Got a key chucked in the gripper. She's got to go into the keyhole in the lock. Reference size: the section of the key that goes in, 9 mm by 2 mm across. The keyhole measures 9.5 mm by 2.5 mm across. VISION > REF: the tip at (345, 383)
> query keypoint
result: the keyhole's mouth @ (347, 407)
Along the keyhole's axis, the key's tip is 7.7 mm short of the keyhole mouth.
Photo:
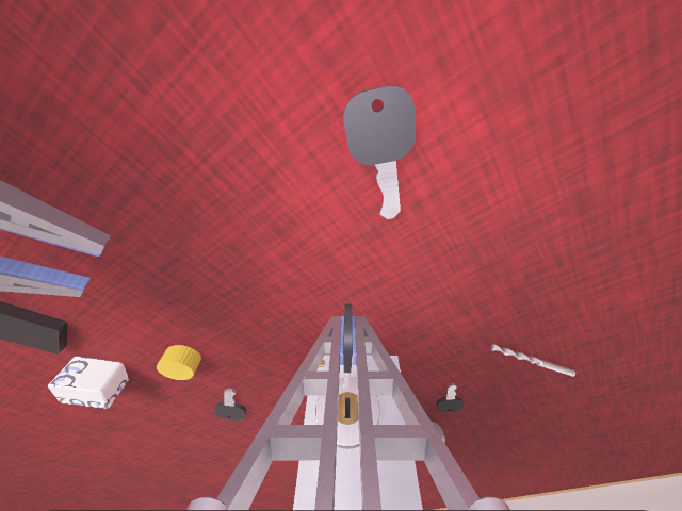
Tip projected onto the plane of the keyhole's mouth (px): (346, 391)
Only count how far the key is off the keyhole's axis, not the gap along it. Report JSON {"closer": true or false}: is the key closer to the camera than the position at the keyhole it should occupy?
{"closer": false}
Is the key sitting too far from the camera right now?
Yes
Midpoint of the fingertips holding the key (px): (348, 320)
